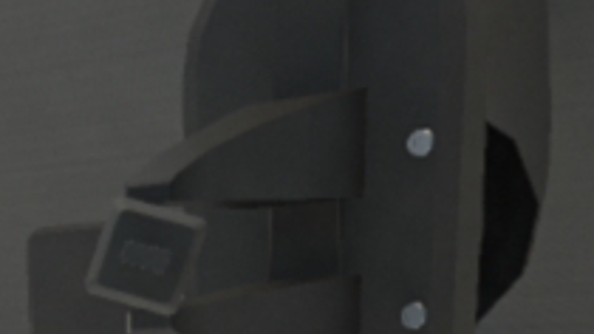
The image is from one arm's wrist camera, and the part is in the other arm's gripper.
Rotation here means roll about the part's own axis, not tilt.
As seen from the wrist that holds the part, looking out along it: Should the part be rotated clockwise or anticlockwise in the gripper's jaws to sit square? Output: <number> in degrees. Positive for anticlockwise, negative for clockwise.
-21
